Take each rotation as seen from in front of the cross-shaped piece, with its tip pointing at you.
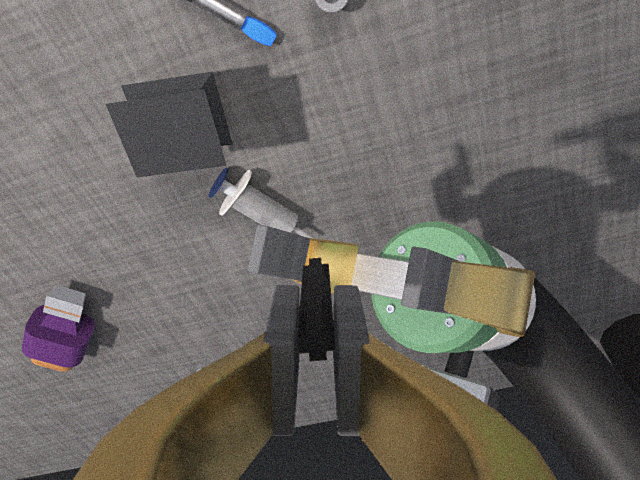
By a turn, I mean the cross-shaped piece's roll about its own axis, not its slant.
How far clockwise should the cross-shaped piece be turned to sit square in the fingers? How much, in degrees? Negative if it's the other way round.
-6
